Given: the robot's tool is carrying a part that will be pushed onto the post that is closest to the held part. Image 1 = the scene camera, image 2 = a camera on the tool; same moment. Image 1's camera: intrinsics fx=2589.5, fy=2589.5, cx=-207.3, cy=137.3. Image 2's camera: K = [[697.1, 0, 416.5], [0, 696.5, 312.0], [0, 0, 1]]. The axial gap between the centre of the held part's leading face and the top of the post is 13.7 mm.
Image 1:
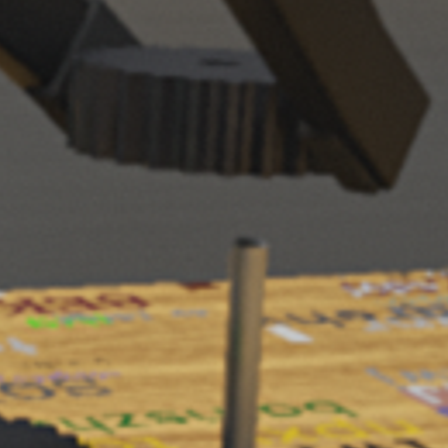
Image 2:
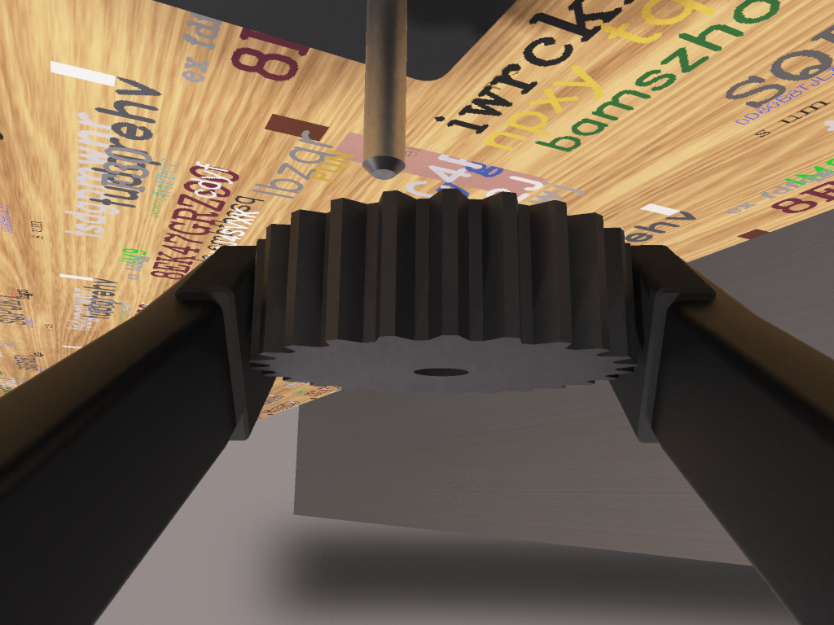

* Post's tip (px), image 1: [249, 236]
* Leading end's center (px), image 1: [212, 153]
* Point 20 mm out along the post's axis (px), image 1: [255, 124]
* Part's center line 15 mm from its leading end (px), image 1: [218, 70]
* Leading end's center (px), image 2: [441, 261]
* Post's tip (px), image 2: [383, 174]
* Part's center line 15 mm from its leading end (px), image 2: [441, 364]
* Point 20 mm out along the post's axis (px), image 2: [380, 303]
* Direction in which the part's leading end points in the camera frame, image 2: [0.01, -0.97, 0.23]
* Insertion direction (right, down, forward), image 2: [0.01, -0.97, 0.25]
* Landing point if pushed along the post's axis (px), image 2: [441, 174]
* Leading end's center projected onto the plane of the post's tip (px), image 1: [209, 229]

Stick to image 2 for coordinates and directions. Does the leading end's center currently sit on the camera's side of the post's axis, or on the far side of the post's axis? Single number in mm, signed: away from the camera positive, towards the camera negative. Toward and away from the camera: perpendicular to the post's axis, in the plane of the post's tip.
-0.4

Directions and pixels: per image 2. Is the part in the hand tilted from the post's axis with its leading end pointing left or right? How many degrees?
0°

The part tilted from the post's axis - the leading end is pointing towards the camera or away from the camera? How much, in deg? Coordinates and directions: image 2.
Towards, 1°

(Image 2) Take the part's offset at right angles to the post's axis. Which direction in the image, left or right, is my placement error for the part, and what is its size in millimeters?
Right, 8.6 mm

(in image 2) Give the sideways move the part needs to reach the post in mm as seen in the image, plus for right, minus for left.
-8.6 mm

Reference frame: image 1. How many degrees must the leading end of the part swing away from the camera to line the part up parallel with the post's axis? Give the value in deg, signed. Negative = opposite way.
1
